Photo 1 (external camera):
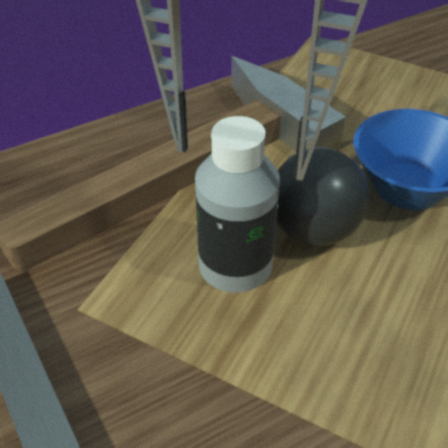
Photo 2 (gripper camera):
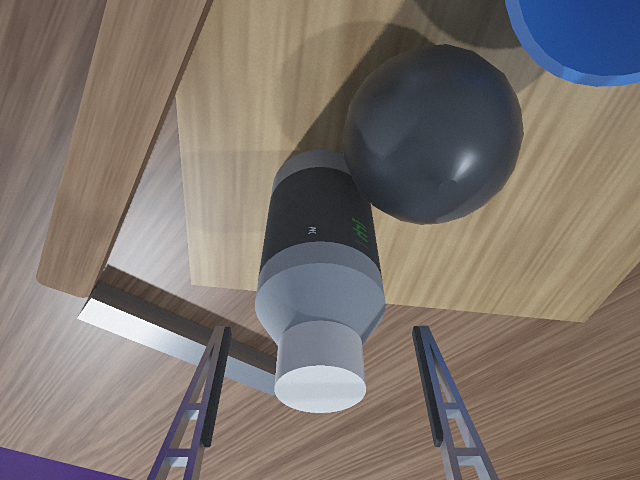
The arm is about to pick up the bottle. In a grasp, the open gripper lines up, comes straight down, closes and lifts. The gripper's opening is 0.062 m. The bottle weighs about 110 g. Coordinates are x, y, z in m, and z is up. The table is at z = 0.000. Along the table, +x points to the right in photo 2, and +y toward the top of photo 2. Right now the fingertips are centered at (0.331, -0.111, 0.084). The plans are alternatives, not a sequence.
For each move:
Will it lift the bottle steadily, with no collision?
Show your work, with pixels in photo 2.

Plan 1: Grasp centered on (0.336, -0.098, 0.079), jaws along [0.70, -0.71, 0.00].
Open fingertips: (266, 245) and (395, 335)
Their height above the table: 0.079 m
Way in: clear.
The fingers overlap it by 0.026 m from their tips.
They meet a corner or a slope.
That's too steep for friction to hold.
Answer: No

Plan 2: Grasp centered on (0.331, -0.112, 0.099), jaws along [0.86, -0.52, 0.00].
Open fingertips: (230, 341) and (399, 397)
Their height above the table: 0.099 m
Way in: clear.
The fingers overlap it by 0.006 m from their tips.
Width at the pads: 0.027 m
Once gripped, the pads press on it head-on.
Weight: about 110 g
Center of mass: (320, 255), 0.002 m horizontally from the middle of where it's gripped
The pads can hold that.
Answer: Yes
